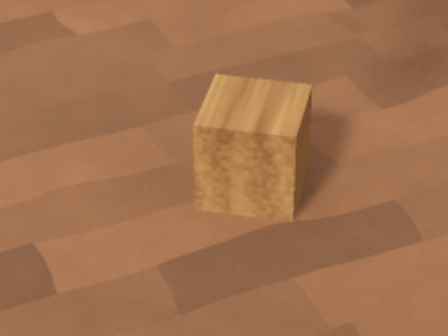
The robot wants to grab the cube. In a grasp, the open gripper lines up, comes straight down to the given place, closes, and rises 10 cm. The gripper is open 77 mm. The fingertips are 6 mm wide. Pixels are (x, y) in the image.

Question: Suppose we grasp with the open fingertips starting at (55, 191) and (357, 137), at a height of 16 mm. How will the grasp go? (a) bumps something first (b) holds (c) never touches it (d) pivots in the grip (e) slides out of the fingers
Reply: e
